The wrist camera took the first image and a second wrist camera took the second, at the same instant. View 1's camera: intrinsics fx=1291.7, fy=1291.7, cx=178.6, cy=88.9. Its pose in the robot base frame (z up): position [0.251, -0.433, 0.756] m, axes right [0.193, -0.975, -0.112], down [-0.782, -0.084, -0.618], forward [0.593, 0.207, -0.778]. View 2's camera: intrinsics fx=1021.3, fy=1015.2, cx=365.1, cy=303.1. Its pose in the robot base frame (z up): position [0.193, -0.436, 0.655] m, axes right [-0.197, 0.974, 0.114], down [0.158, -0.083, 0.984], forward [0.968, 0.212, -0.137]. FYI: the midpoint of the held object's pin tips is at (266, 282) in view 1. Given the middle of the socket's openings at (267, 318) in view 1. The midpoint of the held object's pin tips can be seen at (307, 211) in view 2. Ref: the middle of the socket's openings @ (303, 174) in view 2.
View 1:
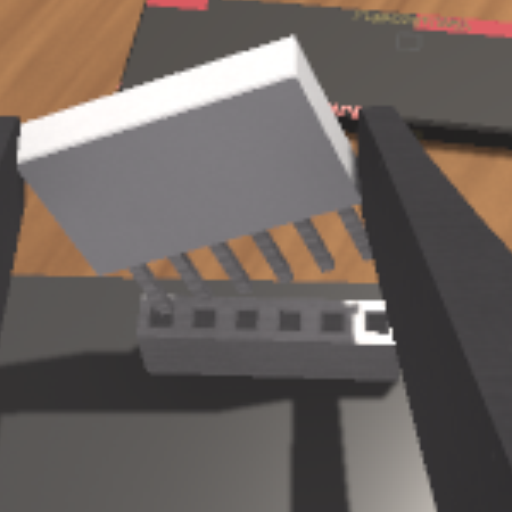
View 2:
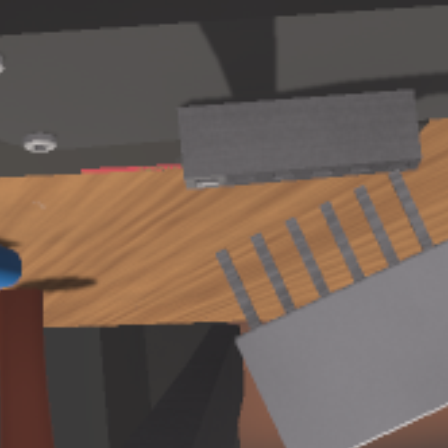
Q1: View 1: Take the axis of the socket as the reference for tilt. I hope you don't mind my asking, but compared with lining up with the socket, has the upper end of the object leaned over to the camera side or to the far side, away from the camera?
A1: Far side
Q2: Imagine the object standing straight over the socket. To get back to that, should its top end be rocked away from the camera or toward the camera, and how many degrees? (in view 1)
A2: Toward the camera, 11 degrees.
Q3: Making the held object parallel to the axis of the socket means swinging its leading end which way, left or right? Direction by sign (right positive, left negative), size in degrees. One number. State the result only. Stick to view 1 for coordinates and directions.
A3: -18
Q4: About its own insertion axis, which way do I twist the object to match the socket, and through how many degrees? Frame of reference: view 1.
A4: Clockwise, through 6 degrees.
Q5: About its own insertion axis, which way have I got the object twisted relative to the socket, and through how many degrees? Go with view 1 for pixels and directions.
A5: Counterclockwise, through 6 degrees.
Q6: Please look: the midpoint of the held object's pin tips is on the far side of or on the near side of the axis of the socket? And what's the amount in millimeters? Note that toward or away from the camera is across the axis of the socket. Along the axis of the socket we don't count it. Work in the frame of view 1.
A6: far side, 2.3 mm
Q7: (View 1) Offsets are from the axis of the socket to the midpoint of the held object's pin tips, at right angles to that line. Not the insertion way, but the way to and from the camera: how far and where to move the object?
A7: 2.3 mm closer to the camera
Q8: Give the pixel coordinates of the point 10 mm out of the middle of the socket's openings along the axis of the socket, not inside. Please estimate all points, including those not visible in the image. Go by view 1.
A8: (262, 276)
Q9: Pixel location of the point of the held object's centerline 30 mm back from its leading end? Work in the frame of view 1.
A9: (155, 108)
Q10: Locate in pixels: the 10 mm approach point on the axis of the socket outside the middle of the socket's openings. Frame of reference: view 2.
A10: (311, 247)
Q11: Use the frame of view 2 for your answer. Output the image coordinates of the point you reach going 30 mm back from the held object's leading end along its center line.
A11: (401, 412)
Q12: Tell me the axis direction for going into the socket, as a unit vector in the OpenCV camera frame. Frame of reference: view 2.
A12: [-0.11, -0.98, 0.14]
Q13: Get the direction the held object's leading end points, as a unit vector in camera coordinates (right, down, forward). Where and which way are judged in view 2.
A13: [-0.42, -0.91, -0.04]
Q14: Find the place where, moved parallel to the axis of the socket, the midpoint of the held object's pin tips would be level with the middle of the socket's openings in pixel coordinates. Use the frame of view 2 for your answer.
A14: (303, 178)
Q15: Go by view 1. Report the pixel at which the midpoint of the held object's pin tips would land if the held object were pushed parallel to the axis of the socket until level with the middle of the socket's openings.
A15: (268, 301)
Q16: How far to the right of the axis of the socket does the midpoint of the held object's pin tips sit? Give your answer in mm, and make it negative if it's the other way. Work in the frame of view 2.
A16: -0.1
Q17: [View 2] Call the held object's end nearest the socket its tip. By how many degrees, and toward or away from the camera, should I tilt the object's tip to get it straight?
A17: 9 degrees, away from the camera.
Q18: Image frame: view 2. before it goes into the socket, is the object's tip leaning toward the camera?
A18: yes
